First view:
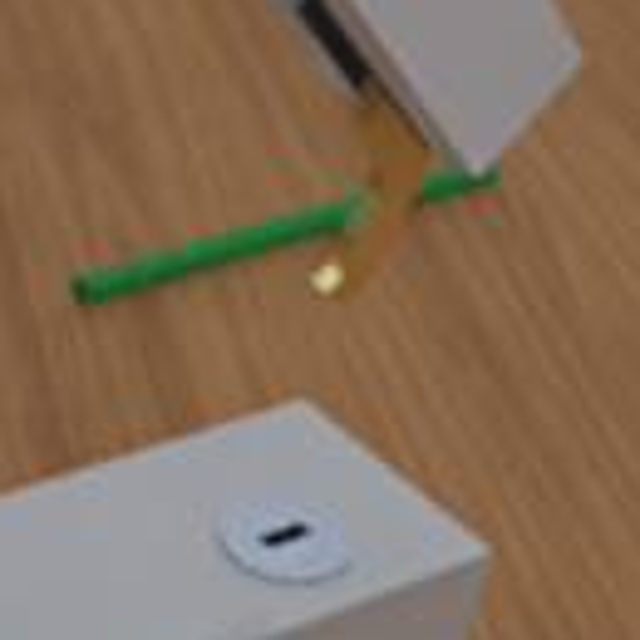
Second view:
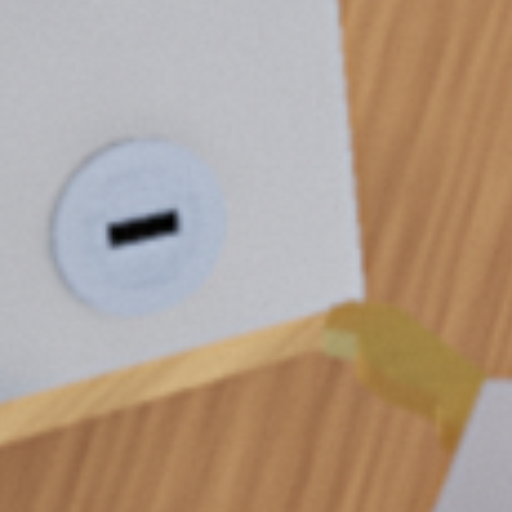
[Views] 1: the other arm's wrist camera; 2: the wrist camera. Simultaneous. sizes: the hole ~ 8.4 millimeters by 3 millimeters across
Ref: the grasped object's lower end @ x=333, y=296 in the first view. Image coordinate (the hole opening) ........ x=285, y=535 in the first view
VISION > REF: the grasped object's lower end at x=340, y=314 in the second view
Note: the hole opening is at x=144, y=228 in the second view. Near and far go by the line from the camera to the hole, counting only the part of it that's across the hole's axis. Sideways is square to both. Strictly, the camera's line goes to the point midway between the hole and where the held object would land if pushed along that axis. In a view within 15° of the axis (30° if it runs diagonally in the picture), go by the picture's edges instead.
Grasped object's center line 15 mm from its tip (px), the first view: x=374, y=214
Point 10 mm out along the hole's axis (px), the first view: x=297, y=482
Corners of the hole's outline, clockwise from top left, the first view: x=256, y=537, x=300, y=522, x=313, y=533, x=269, y=549
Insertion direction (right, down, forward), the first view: [-0.07, 0.78, 0.62]
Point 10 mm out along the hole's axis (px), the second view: x=186, y=246
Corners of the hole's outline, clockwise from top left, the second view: x=105, y=223, x=177, y=207, x=181, y=233, x=109, y=250
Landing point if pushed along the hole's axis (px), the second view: x=136, y=227
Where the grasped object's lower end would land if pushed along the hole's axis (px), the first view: x=279, y=536

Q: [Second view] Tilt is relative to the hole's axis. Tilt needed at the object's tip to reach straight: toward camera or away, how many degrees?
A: Away, 9°

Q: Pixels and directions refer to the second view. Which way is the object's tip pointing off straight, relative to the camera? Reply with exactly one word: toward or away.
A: toward

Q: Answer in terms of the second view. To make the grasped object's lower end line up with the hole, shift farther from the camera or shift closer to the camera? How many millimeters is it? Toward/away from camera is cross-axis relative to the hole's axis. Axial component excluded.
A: 0.9 mm farther

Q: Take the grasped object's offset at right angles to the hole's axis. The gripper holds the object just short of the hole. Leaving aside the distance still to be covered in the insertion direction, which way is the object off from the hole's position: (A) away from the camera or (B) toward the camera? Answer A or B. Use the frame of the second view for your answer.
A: B
